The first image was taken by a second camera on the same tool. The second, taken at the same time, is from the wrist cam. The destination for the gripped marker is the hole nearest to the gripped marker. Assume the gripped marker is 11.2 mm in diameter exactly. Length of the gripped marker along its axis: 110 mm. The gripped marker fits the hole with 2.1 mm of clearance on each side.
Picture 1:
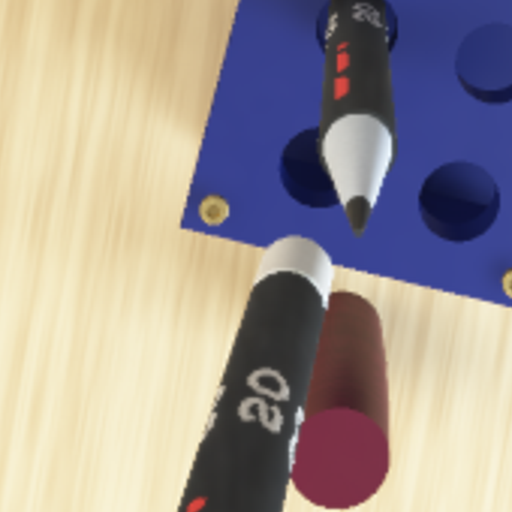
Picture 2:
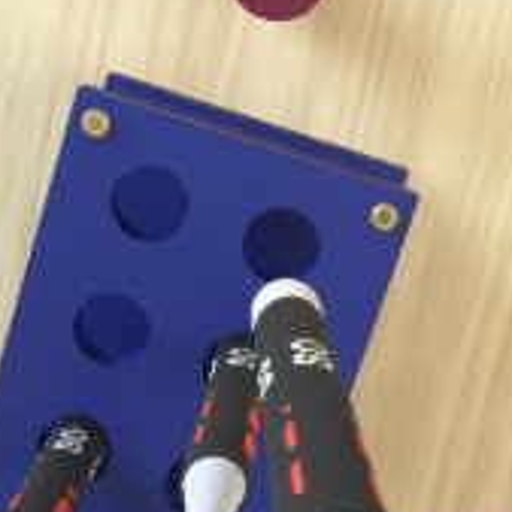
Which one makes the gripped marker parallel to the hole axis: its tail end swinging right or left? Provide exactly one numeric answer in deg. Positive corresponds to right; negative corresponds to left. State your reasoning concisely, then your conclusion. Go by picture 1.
Leading end at [296, 269]
50 mm back along its center line: [231, 507]
If it were straight, that would be at [273, 503]
The difference has a component of 42.0 px left
At about 9.1 px/mm, that's 42.0 / 9.1 = 4.6 mm
Its tail end leans asin(4.6 / 50) = 5° that way, so its leading end points right
So: 5
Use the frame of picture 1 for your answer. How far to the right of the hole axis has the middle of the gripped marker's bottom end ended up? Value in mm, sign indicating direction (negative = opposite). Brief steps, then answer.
Leading end at [296, 269], hole at [320, 167]
Gap along the axis ≈ 39.9 mm
Pushed straight in, it lands at [307, 160]
Its miss has a component of 13.4 px left
Scale that way ≈ 5.31 px/mm
Offset = 13.4 / 5.31 = 2.5 mm
So: -2.5
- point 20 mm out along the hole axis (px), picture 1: [316, 217]
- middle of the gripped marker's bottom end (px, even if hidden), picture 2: [286, 310]
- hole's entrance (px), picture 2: [281, 246]
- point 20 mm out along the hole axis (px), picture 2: [277, 271]
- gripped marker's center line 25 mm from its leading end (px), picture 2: [296, 359]
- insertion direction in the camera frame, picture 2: [0.01, -0.21, 0.98]
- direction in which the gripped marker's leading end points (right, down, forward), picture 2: [-0.08, -0.21, 0.97]
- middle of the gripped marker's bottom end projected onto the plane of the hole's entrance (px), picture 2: [293, 254]
